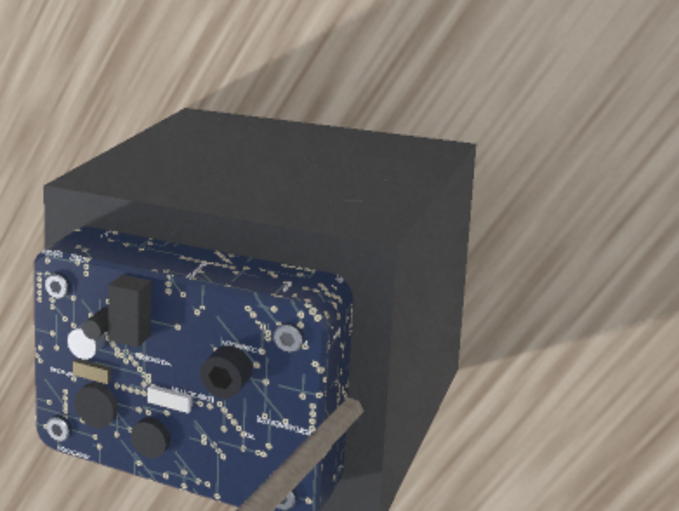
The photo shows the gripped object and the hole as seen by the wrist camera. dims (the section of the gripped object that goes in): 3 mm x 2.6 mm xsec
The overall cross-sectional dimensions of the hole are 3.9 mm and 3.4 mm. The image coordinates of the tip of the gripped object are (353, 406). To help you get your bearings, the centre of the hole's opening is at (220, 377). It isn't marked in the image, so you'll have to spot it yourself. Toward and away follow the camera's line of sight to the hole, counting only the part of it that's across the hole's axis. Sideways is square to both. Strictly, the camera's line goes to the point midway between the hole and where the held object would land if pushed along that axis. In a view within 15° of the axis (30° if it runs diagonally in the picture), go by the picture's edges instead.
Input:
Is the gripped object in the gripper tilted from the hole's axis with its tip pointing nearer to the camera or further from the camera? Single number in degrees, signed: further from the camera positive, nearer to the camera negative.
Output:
-8

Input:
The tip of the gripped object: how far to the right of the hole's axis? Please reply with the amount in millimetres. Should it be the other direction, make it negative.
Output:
16.7

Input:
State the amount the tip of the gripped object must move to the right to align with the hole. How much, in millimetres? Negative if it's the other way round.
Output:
-16.7

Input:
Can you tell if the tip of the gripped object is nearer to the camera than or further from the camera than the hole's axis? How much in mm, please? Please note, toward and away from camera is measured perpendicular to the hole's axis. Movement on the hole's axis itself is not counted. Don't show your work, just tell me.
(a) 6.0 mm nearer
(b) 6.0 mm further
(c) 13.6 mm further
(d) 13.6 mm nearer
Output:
d
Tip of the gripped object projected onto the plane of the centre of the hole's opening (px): (363, 391)
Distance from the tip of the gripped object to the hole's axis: 21.6 mm
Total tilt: 10°
